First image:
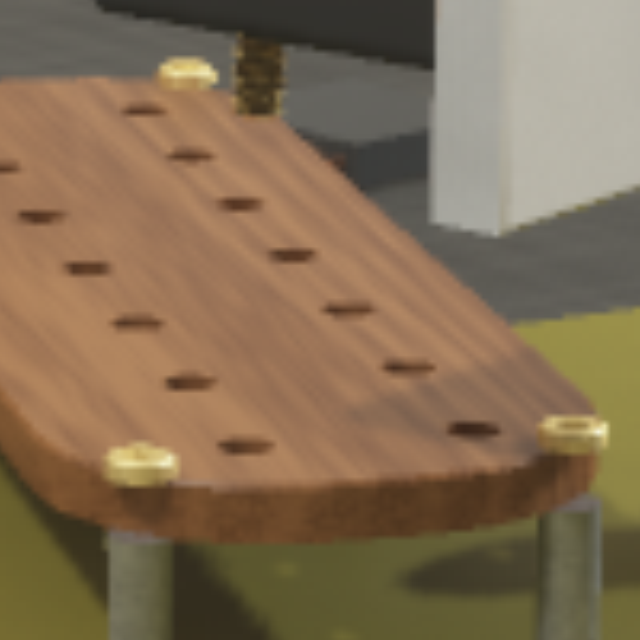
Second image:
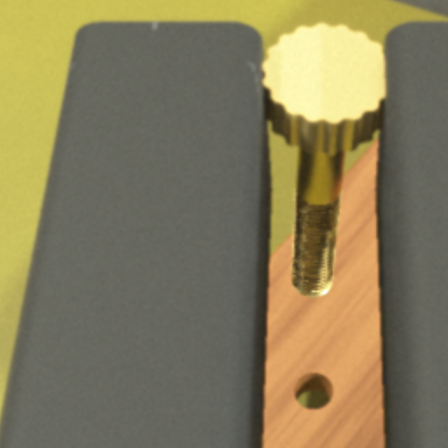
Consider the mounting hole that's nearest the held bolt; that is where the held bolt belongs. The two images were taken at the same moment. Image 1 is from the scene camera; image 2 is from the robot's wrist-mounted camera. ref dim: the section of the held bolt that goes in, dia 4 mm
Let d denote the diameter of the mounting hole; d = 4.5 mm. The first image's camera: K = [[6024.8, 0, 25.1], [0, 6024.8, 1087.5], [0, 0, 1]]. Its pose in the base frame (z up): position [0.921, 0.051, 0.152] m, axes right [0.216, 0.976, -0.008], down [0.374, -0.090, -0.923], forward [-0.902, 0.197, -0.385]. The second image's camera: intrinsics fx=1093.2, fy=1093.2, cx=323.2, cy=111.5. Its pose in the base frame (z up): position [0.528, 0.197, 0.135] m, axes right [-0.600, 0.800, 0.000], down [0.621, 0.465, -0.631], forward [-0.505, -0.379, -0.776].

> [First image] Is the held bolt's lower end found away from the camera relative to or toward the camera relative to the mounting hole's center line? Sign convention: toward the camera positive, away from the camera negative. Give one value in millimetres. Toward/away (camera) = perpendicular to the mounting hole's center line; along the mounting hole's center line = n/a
0.6

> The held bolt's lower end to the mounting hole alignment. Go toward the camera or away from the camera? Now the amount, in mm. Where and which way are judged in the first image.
away, 0.6 mm

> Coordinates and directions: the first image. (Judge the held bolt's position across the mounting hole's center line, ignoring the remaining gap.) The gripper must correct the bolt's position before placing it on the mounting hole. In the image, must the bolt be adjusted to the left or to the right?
To the left

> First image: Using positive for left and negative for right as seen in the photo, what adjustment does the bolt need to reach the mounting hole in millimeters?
+0.7 mm

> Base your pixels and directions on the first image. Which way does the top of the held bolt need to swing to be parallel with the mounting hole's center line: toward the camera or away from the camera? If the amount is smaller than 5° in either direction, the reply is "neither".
neither
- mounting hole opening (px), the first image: (246,446)
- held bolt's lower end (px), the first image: (258,113)
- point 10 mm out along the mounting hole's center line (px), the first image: (246,320)
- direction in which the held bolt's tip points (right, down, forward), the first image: [-0.02, 0.94, 0.35]
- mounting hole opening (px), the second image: (313,391)
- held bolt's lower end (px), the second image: (311,280)
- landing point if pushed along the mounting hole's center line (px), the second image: (313,398)
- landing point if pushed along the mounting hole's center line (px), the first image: (255,448)
